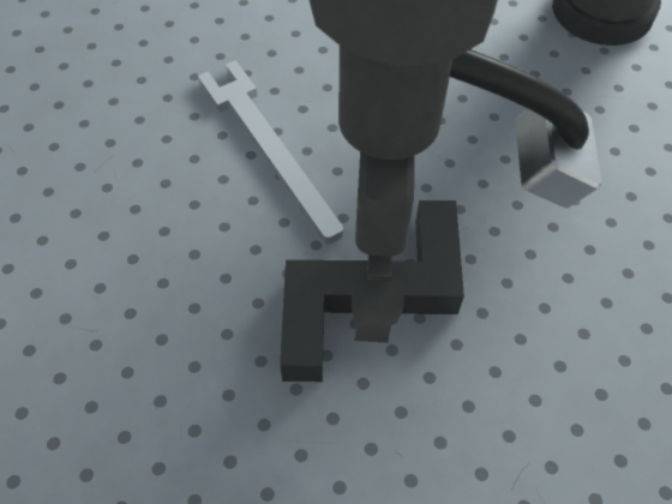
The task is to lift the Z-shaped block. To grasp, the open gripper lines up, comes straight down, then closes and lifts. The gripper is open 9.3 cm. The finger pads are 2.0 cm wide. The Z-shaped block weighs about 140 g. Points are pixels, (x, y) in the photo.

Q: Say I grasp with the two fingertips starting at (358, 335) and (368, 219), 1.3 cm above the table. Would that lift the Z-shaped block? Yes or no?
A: Yes
